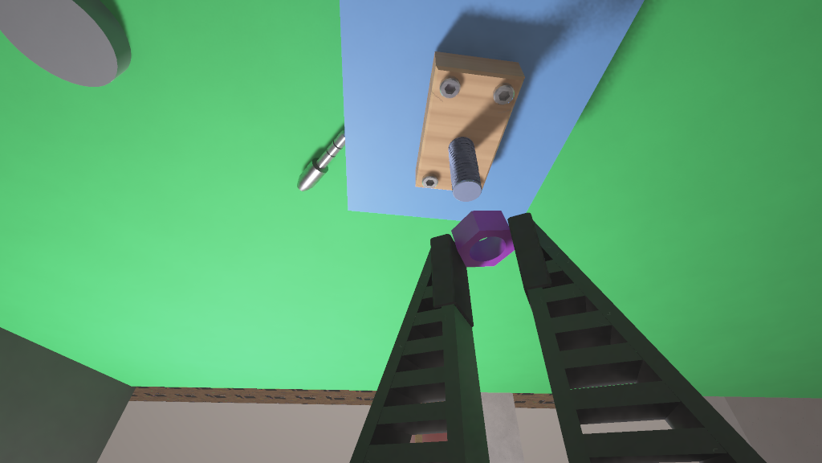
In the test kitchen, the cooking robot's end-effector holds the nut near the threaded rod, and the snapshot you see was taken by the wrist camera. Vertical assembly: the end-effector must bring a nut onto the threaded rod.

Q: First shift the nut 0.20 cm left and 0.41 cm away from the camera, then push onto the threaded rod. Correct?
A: Not yet. That move goes the wrong way. Tilt the nut's tail end 9.7° left, pivoting on its leading end. Move the nut 0.20 cm left and 0.41 cm toward the camera. Then guide it straight on.
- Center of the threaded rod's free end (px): [467, 191]
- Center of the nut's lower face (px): [479, 229]
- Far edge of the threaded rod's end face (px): [468, 202]
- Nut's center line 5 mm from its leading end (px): [484, 240]
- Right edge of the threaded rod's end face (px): [481, 189]
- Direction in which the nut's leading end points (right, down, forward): [-0.14, -0.71, 0.69]
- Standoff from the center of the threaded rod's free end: 1.32 cm
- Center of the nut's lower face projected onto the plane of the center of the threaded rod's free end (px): [474, 199]
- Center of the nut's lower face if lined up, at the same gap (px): [471, 221]
